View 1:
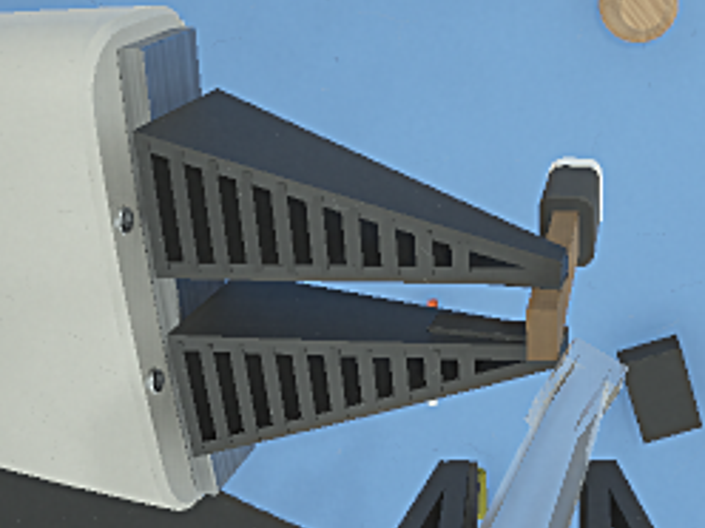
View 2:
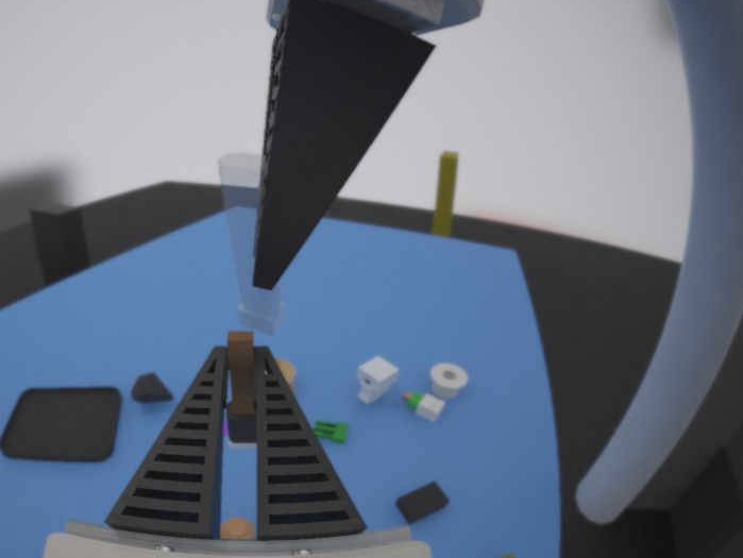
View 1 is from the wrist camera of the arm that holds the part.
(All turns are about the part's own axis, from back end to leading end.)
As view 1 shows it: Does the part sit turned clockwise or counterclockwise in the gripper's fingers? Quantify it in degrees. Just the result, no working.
Clockwise, 30°
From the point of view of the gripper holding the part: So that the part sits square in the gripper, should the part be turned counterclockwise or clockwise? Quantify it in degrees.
Counterclockwise, 30°
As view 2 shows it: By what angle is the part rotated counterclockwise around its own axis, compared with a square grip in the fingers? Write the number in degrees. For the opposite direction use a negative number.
-30
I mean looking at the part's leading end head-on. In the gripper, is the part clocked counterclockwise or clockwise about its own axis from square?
Counterclockwise
